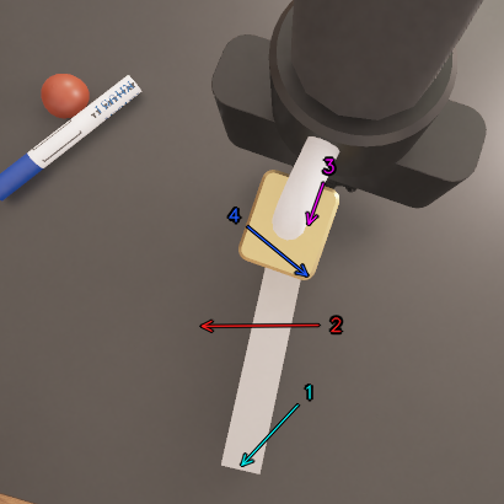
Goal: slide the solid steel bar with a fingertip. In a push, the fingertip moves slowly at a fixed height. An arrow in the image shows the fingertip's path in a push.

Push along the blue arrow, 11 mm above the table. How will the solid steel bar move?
It slides, and turns clockwise by about 25° (seen from above).
